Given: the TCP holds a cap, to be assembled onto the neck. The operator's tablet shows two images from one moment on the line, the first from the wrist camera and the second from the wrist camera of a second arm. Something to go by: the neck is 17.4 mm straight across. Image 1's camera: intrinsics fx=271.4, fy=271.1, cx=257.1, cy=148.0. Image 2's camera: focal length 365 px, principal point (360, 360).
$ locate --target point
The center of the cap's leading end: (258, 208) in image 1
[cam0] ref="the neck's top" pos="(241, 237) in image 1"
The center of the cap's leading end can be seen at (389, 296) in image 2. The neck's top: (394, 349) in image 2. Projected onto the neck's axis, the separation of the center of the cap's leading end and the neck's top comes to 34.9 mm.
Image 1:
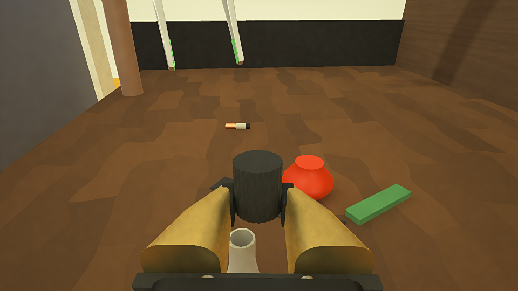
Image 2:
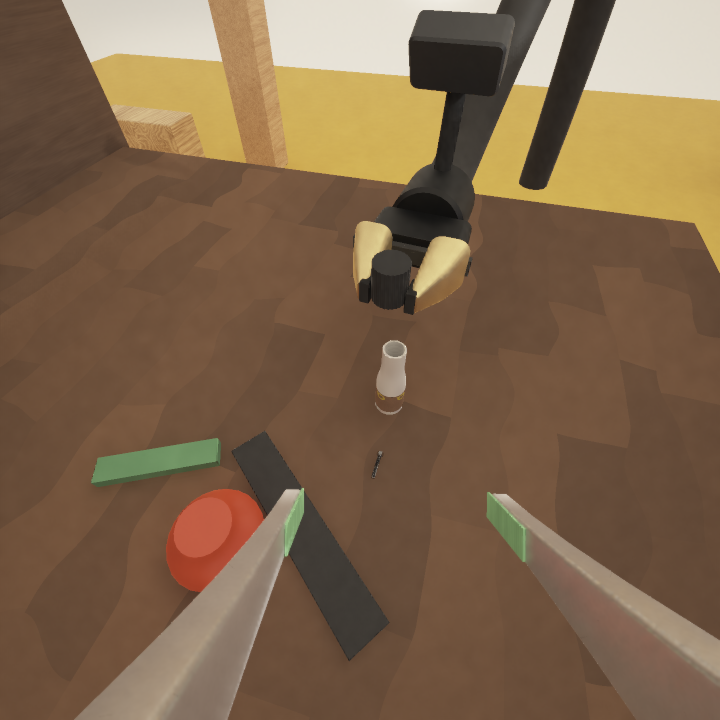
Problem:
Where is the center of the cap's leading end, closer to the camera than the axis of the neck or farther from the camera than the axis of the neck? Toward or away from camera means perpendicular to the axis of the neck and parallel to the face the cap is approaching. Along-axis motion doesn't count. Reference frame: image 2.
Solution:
farther
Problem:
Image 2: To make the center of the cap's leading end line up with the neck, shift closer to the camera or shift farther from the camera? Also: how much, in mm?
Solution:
15.2 mm closer
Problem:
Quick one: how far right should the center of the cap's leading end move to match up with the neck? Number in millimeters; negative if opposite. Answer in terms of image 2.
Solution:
6.8
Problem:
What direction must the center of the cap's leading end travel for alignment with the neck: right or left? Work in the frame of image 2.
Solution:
right
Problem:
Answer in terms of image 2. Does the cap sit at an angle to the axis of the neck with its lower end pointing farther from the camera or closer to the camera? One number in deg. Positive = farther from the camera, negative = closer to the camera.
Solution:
3
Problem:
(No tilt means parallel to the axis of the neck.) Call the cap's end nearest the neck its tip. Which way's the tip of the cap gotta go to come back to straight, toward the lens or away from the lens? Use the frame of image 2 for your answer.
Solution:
Toward
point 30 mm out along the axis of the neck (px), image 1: (240, 199)
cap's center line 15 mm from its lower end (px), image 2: (390, 279)
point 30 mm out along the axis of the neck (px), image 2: (397, 318)
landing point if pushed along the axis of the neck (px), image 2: (386, 332)
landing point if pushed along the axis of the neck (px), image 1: (258, 254)
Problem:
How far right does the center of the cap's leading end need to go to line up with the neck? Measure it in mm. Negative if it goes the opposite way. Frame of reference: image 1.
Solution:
-9.8
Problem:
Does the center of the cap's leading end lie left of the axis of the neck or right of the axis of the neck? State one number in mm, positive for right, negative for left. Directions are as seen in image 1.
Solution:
9.8
